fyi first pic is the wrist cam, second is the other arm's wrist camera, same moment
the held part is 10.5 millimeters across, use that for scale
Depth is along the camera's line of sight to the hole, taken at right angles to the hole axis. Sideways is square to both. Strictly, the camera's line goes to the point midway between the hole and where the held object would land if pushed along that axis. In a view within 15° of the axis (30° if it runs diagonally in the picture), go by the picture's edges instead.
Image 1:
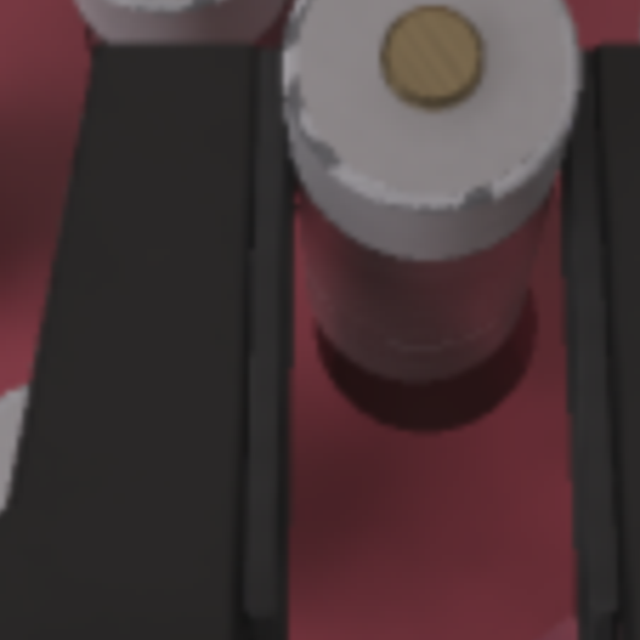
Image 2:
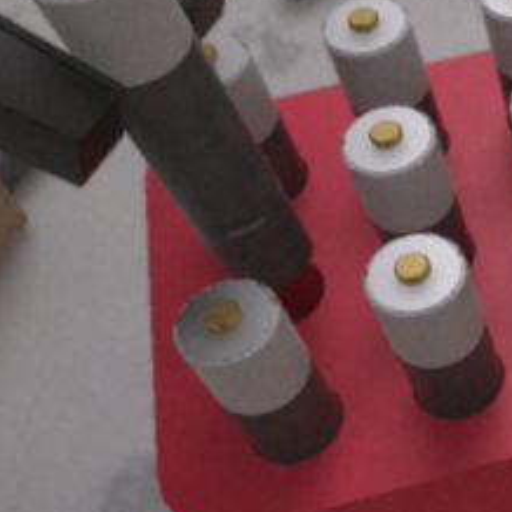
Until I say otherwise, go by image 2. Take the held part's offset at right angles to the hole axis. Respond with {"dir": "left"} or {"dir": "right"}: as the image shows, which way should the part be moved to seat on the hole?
{"dir": "left"}
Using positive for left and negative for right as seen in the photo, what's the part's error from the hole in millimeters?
-1.0 mm
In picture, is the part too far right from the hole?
Yes
